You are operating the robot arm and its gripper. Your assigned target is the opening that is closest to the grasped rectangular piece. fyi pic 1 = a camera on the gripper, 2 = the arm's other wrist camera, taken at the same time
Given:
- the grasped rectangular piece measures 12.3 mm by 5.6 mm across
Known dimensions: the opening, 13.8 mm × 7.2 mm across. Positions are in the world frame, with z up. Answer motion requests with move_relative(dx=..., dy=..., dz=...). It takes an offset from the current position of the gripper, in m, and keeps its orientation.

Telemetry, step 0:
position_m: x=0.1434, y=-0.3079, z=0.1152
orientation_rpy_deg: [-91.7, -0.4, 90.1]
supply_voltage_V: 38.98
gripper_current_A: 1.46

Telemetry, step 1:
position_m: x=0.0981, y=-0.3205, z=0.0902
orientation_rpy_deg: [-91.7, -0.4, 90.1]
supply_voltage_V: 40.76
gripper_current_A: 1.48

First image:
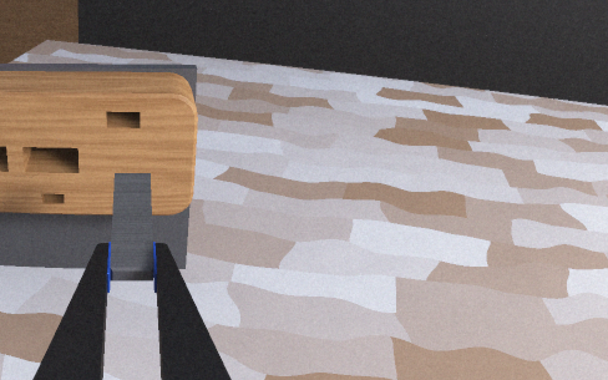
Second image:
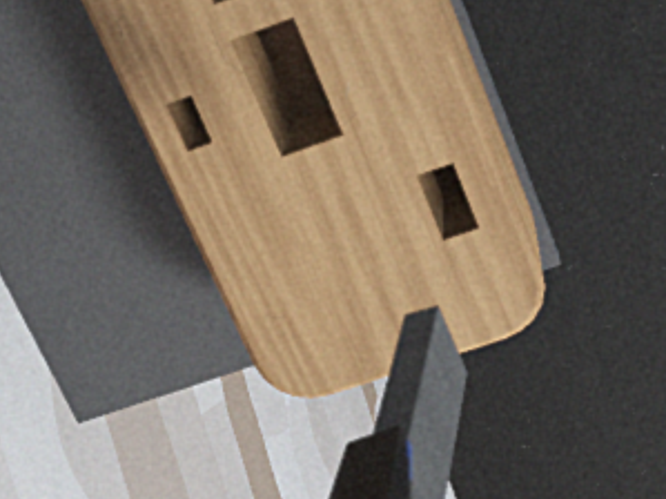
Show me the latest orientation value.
[-91.7, -0.4, 90.1]
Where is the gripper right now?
x=0.0981, y=-0.3205, z=0.0902
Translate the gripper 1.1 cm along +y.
move_relative(dx=0.0000, dy=0.0110, dz=0.0000)
